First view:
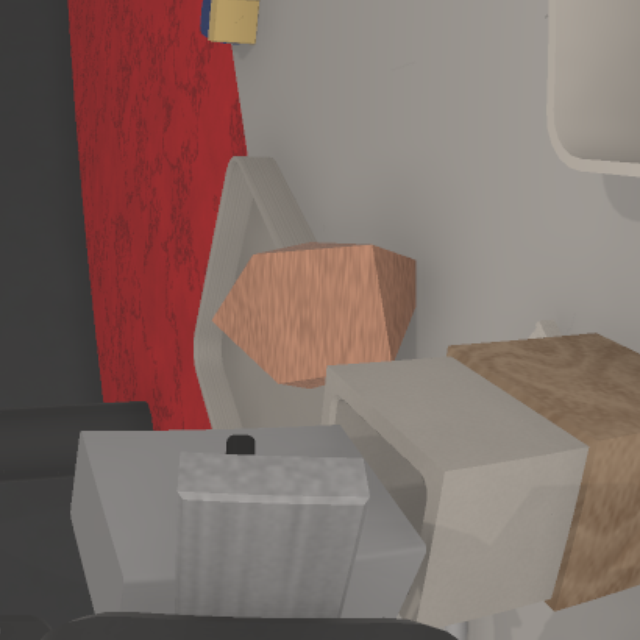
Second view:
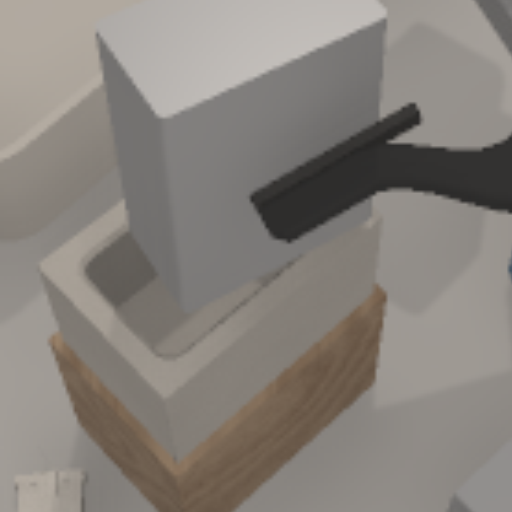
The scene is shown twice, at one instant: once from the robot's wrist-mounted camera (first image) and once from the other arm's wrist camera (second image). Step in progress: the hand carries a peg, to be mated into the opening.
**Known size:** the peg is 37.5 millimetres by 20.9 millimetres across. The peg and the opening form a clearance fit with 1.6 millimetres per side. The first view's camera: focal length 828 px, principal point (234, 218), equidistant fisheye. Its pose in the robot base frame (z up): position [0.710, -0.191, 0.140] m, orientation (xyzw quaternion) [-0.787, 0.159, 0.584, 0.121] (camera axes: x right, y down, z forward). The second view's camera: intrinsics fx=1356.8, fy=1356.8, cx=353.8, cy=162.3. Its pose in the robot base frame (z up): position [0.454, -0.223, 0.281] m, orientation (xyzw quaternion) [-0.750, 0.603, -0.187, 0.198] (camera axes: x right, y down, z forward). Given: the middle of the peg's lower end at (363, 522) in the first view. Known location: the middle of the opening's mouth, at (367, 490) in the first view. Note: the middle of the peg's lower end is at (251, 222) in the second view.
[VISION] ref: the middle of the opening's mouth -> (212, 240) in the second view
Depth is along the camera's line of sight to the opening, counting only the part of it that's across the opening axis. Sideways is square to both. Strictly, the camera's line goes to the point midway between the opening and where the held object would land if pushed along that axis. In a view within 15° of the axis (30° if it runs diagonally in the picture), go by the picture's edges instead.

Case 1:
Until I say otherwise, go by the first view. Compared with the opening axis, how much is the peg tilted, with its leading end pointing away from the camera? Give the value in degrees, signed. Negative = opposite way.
5
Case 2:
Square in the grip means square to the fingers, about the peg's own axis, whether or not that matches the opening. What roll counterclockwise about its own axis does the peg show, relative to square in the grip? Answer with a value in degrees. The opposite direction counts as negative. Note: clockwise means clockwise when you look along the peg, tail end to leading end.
4
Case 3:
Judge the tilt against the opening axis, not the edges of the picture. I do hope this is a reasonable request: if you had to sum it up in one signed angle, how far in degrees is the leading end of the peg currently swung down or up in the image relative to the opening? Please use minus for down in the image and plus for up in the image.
-2°
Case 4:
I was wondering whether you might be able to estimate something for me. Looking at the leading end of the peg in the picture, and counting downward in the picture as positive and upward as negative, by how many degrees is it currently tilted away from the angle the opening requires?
+2°
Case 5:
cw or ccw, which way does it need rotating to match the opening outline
ccw
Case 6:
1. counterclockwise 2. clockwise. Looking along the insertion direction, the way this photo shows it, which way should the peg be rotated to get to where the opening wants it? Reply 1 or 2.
1
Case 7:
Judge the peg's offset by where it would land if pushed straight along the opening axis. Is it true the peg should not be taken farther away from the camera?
No
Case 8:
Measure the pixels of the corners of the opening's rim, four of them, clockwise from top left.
(333, 395), (426, 484), (406, 597), (322, 494)
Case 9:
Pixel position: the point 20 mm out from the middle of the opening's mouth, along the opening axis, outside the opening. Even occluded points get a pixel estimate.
(271, 501)
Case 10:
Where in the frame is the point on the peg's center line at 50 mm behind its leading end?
(101, 542)
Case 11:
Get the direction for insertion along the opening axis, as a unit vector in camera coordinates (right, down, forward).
[0.96, 0.00, 0.29]
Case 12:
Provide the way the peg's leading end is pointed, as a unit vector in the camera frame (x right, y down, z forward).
[0.93, 0.06, 0.36]
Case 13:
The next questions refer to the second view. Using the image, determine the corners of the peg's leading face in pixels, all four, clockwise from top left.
(126, 226), (311, 137), (374, 217), (185, 315)
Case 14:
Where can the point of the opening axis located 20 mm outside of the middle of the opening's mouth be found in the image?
(207, 181)
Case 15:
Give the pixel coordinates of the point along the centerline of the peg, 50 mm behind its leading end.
(242, 26)
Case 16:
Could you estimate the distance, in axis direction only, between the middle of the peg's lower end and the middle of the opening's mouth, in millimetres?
3 mm
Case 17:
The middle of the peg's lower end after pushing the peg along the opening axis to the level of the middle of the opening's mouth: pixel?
(251, 231)
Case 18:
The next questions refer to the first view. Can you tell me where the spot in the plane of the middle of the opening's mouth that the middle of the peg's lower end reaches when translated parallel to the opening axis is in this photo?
(379, 519)
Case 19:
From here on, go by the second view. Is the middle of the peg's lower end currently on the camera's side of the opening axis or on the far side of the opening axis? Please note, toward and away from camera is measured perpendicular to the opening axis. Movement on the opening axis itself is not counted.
Far side
